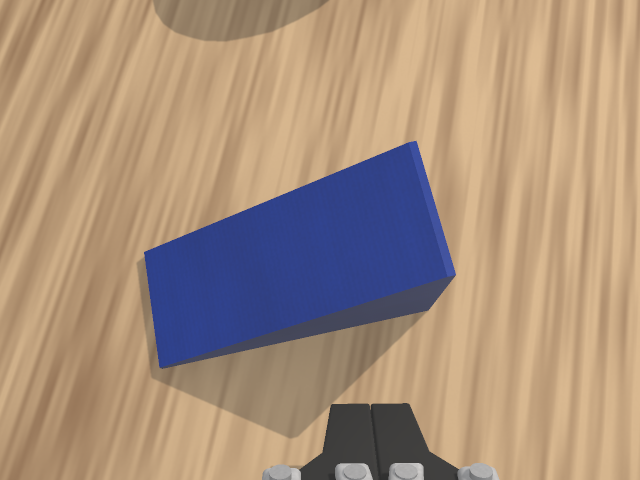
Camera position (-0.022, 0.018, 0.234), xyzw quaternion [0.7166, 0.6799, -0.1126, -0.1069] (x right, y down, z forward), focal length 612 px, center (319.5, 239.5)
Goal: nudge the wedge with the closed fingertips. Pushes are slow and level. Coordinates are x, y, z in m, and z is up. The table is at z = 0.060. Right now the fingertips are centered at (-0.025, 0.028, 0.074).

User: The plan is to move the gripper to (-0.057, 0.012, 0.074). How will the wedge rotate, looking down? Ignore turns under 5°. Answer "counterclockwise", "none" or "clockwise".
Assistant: clockwise
